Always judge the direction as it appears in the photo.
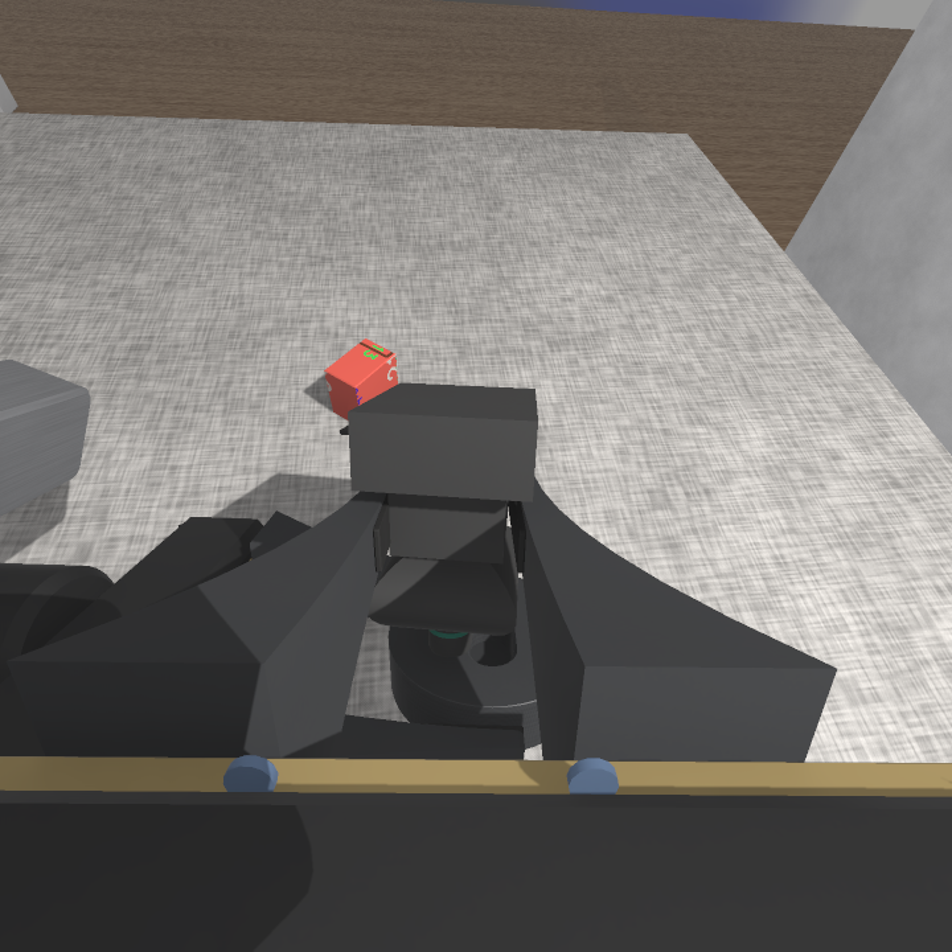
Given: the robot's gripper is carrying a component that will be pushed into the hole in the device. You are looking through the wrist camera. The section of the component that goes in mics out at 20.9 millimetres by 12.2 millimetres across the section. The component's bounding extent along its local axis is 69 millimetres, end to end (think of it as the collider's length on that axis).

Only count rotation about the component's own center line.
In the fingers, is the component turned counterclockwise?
No
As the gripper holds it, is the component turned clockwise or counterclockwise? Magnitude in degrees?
Clockwise, 6°
